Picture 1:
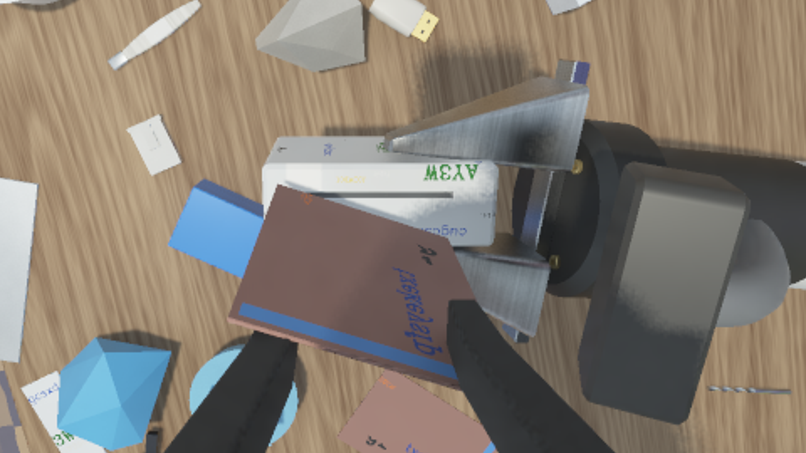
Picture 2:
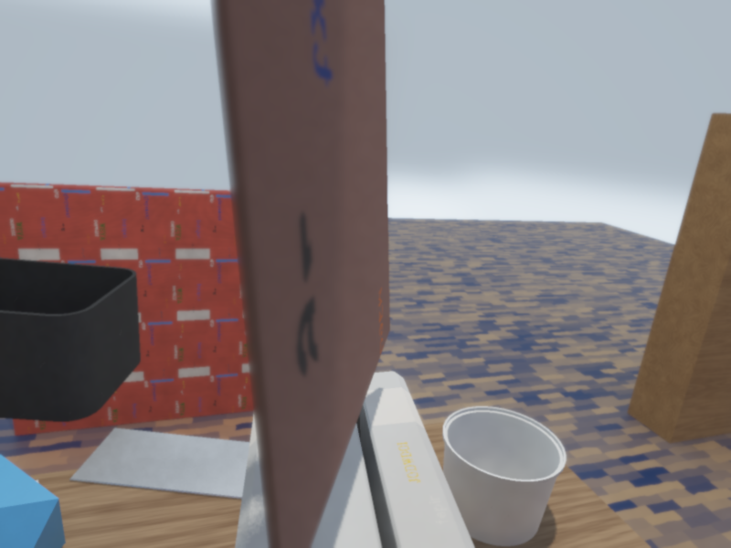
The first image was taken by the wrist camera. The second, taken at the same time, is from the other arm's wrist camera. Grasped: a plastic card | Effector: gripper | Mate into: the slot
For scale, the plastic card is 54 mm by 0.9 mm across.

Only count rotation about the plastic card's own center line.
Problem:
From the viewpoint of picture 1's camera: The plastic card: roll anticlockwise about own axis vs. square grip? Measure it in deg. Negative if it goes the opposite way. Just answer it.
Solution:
-18
